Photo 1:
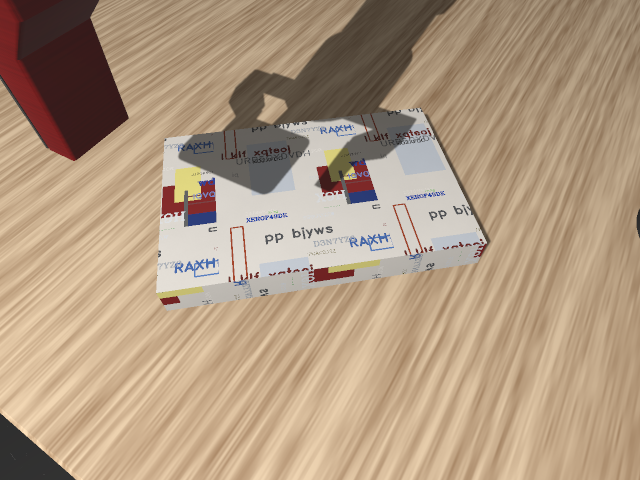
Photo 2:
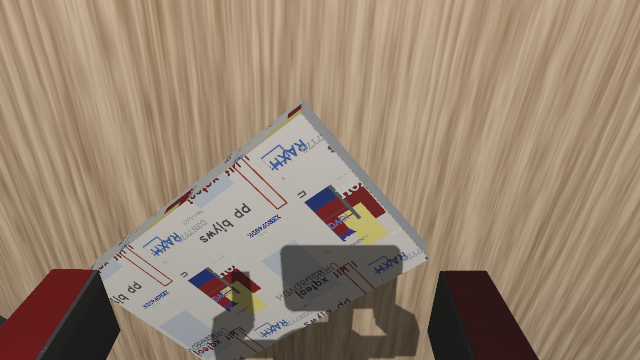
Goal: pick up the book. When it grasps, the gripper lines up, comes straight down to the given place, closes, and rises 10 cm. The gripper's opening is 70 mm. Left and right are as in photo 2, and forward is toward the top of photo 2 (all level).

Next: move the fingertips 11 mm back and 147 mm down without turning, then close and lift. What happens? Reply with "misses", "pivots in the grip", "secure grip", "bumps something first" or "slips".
slips

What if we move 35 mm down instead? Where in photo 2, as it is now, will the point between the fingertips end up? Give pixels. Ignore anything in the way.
(283, 207)

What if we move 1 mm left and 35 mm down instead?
(280, 207)

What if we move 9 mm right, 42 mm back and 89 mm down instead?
(317, 215)

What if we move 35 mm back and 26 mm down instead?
(286, 316)

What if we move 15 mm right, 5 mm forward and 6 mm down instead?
(338, 264)

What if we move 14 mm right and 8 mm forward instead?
(336, 275)

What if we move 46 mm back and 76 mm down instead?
(295, 240)
